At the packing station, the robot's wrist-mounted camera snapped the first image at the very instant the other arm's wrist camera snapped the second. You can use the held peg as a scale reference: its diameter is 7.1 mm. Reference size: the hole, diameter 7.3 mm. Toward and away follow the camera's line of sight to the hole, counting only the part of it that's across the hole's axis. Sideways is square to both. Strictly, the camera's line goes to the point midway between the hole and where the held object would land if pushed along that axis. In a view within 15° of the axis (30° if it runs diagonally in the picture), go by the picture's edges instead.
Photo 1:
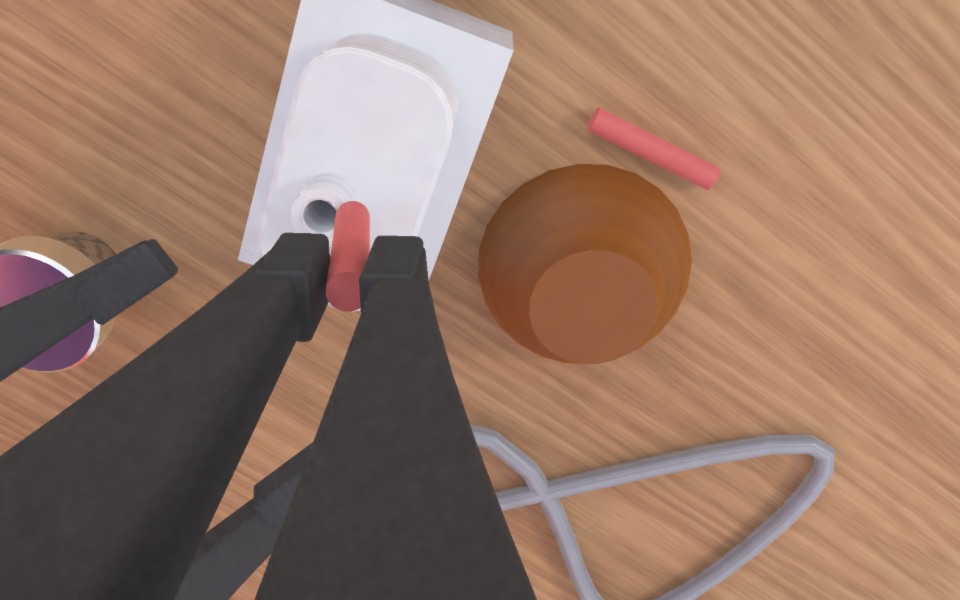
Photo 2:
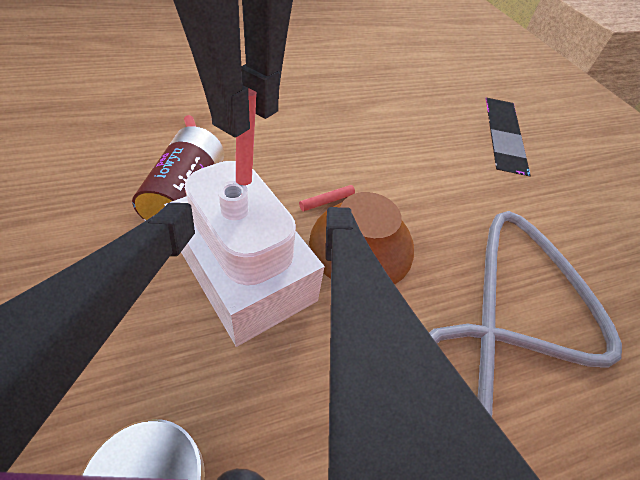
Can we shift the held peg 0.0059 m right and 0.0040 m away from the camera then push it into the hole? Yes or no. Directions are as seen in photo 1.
No. That move goes the wrong way. Swing the held peg's rear end 7° left and 6° away from the camera, pivoting on its tip. Shift the held peg 0.0059 m left and 0.0040 m away from the camera. Then push it straight in.
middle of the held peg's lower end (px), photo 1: x=352, y=217
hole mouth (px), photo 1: x=320, y=217
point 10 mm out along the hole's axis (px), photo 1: x=309, y=234
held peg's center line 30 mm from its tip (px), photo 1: x=349, y=270
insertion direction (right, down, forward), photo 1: [0.03, -0.44, 0.90]
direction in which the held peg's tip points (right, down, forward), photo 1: [-0.13, -0.41, 0.90]
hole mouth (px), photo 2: x=233, y=190
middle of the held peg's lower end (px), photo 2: x=243, y=180
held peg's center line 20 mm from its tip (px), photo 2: x=245, y=139
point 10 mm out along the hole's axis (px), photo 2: x=231, y=172
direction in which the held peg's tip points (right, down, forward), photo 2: [-0.16, 0.73, 0.66]
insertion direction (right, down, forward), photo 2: [-0.10, 0.63, 0.77]
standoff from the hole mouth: 0.0007 m
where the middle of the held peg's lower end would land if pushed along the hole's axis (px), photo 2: x=243, y=181
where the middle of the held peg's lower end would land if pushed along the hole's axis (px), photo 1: x=353, y=215
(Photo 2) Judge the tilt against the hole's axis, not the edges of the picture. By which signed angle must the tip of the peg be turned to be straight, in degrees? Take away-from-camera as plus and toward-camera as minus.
+7°
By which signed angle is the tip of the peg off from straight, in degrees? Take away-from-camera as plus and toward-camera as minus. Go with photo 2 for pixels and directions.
-7°
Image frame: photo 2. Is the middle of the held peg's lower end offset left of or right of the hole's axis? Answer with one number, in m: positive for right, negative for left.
0.0048
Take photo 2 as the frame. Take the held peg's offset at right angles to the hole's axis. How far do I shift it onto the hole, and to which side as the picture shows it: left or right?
4.8 mm to the left
